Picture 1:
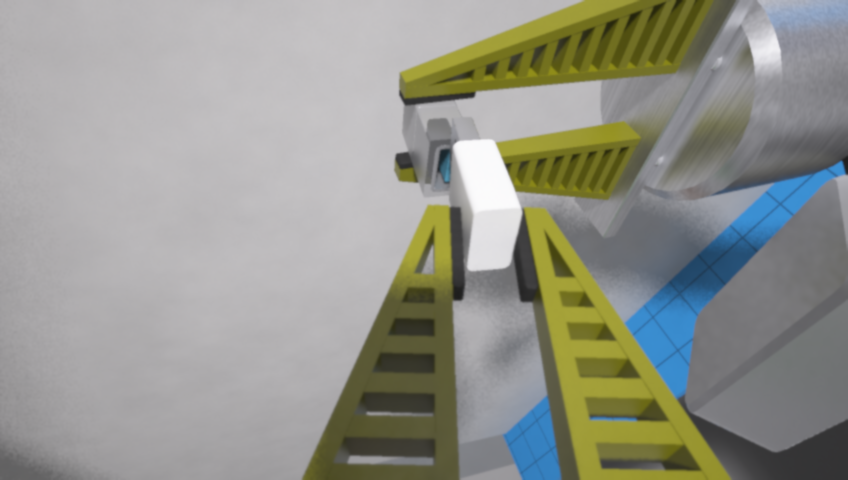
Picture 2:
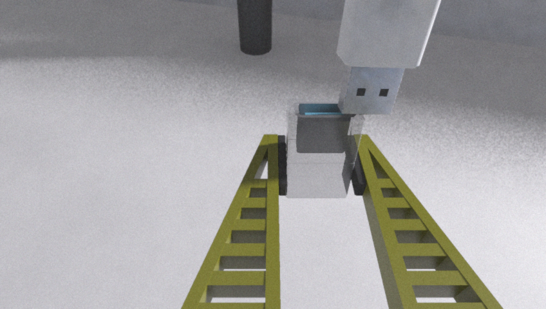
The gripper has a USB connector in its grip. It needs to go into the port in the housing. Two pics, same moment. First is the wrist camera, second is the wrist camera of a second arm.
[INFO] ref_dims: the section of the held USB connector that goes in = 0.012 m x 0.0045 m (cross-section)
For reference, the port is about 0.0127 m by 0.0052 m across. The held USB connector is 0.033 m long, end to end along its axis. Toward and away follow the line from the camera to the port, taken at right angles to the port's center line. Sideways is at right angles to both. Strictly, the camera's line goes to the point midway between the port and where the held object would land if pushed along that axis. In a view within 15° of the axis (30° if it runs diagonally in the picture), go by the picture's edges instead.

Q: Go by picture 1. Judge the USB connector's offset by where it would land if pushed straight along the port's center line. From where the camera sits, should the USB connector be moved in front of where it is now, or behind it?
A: behind
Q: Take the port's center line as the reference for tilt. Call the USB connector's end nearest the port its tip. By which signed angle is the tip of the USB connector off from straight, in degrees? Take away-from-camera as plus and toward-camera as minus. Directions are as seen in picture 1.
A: +5°
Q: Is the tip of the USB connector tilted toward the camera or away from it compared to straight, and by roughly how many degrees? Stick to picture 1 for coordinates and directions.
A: Away from the camera, 5°
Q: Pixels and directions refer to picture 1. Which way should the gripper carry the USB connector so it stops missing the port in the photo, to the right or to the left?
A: It should carry it to the left.
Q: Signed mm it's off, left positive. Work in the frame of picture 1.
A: -6 mm
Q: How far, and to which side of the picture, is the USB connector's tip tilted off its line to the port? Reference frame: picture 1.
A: 4° to the right
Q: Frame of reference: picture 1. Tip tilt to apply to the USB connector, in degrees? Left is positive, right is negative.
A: +4°
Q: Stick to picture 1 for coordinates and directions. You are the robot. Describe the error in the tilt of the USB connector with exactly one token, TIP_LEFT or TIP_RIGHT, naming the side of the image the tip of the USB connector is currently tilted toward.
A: TIP_RIGHT
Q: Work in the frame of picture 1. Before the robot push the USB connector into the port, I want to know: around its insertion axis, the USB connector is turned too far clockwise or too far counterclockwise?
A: Too far counterclockwise
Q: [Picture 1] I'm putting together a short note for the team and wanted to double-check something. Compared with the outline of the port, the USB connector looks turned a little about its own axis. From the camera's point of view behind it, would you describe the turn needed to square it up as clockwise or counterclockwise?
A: Clockwise
